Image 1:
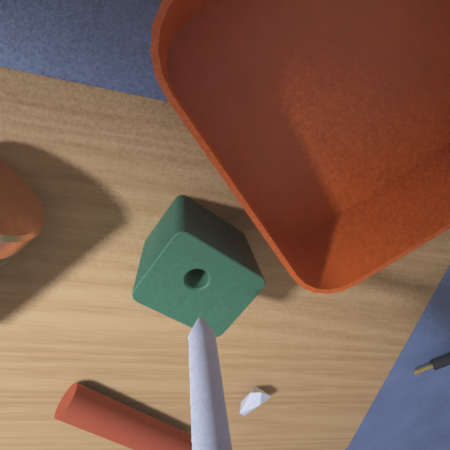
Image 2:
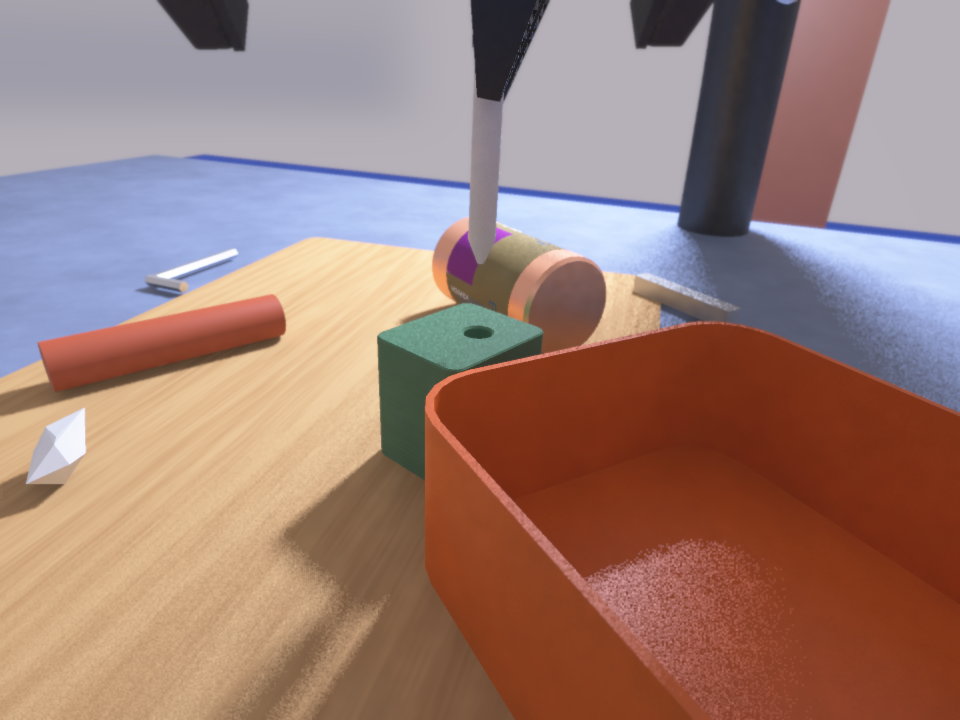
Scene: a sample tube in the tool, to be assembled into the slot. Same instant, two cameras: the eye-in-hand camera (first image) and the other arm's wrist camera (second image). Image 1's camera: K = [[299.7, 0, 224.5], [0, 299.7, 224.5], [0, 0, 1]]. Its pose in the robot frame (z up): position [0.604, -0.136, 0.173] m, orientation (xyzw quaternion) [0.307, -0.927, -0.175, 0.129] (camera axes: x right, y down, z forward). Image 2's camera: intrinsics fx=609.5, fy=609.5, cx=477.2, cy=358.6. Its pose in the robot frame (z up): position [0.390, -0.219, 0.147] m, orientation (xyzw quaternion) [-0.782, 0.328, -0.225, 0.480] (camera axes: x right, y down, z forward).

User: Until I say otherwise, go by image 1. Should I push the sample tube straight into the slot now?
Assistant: Yes. It's lined up and straight, so slide it straight in.

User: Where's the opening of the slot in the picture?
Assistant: (197, 279)

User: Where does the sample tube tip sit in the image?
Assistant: (200, 319)

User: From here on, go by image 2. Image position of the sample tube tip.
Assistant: (480, 262)

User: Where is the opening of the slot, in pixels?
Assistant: (477, 332)

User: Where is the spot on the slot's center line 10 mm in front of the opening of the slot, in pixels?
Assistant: (478, 307)

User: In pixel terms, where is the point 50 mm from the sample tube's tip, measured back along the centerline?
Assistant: (487, 117)

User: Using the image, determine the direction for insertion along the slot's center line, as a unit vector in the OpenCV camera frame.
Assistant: [-0.04, 0.90, 0.44]

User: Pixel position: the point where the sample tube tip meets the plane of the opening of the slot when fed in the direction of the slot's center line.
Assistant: (477, 332)

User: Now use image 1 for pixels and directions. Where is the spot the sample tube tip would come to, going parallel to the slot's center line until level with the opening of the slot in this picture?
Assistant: (197, 279)
